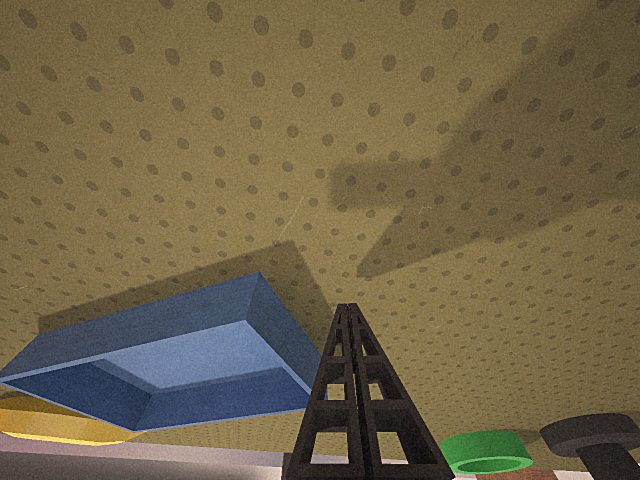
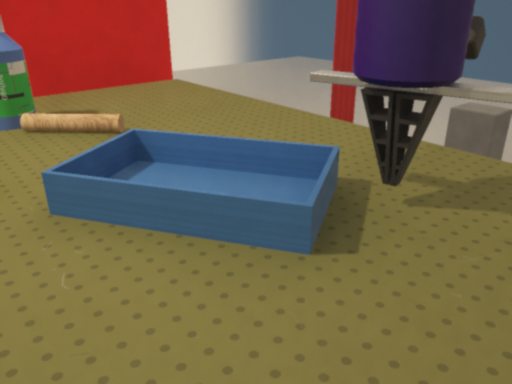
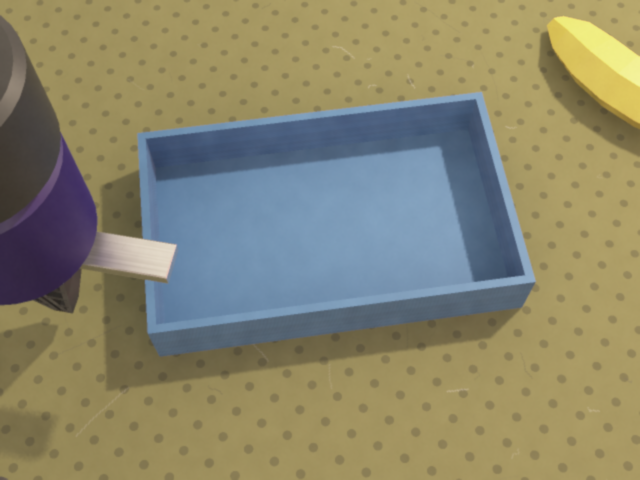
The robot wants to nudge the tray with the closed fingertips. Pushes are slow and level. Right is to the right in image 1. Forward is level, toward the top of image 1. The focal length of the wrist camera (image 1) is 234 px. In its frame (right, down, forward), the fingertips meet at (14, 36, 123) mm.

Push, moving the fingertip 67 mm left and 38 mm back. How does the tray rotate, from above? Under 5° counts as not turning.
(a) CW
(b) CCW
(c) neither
c
